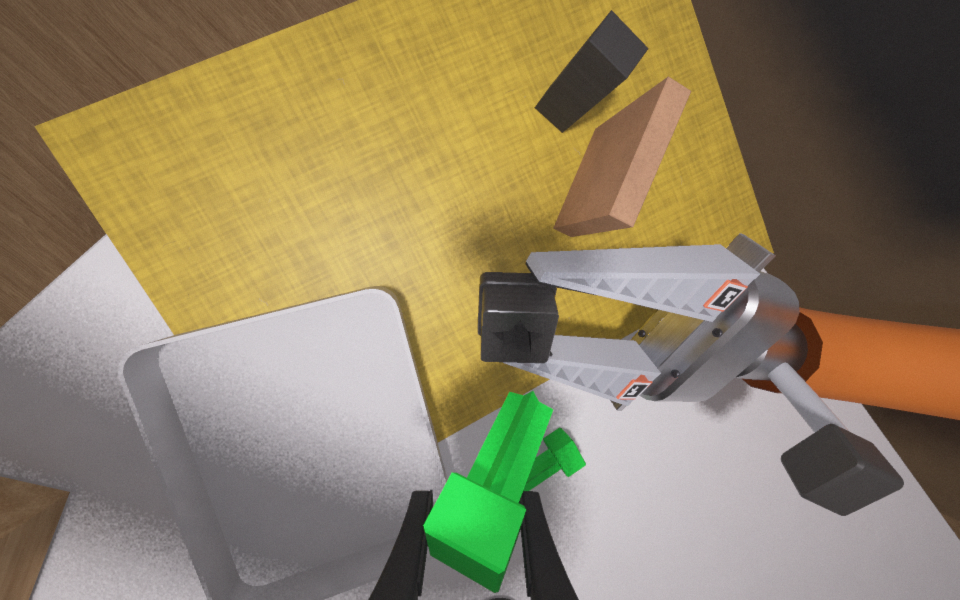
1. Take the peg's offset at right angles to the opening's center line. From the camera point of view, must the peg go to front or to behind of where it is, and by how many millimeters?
To front, 10.5 mm
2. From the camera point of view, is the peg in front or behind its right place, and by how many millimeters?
Behind, 10.5 mm
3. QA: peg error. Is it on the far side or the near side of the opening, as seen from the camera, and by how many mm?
Far side, 10.5 mm
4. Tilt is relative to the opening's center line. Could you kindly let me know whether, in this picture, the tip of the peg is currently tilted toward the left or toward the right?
The tip is tilted toward the right.
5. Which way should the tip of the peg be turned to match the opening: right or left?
Left
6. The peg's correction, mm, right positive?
-2.4 mm
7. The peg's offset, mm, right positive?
2.4 mm
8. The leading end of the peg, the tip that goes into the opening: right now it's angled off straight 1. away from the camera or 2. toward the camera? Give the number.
1
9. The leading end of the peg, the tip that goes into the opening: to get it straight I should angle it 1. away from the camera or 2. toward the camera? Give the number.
2
